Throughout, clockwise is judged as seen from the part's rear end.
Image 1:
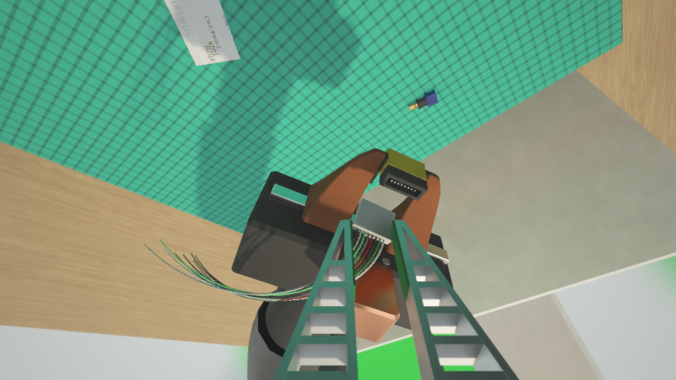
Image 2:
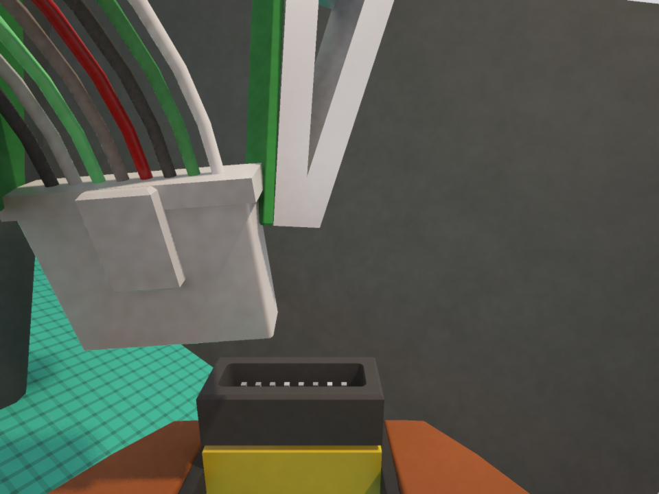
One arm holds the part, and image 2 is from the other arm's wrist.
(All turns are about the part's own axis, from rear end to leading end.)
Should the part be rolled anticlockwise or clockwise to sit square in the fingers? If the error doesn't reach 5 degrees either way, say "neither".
Anticlockwise
